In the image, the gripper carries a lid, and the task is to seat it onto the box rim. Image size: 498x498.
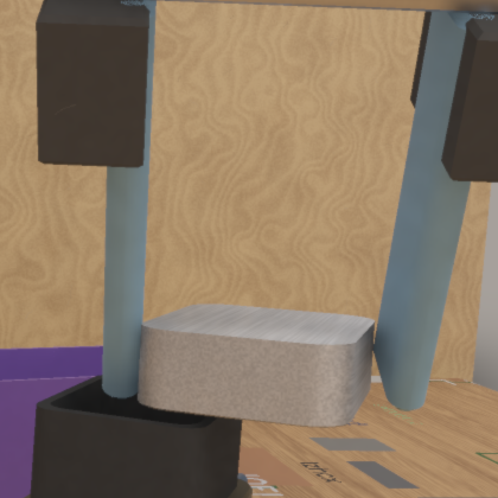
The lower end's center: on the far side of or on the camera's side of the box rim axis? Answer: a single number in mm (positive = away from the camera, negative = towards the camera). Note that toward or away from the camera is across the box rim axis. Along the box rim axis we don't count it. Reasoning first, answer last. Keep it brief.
Lower end at (260, 394), box rim at (146, 398)
Gap along the axis ≈ 3.0 mm
Pushed straight on, it lands at (259, 409)
Its miss has a component of 1.4 px towards the camera
Scale that way ≈ 0.98 px/mm
Offset = 1.4 / 0.98 = 1.4 mm
Answer: -1.4
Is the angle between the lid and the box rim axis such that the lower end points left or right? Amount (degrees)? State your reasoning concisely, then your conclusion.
Lower end at (260, 394)
10 mm back along its center line: (263, 345)
If it were straight, that would be at (264, 345)
The difference has a component of 1.1 px left
At about 5.01 px/mm, that's 1.1 / 5.01 = 0.2 mm
Its top leans asin(0.2 / 10) = 1° that way, so its lower end points right
Answer: Right, 1°
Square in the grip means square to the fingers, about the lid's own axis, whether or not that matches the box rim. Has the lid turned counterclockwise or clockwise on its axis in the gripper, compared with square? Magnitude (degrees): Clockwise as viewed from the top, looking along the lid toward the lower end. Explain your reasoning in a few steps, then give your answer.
Across its lower end, its midline runs from (164, 384) to (361, 405)
Square in the fingers, that would run from (160, 389) to (360, 399)
So it's rolled about 17° clockwise
Answer: Clockwise, 17°
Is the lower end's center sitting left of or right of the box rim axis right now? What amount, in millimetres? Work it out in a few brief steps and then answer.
Lower end at (260, 394), box rim at (146, 398)
Gap along the axis ≈ 3.0 mm
Pushed straight on, it lands at (259, 409)
Its miss has a component of 113.1 px right
Scale that way ≈ 4.94 px/mm
Offset = 113.1 / 4.94 = 22.9 mm
Answer: Right, 22.9 mm
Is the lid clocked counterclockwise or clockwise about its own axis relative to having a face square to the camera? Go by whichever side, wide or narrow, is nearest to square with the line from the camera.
Clockwise
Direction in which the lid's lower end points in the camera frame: [-0.05, 1.00, 0.07]
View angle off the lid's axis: 79°
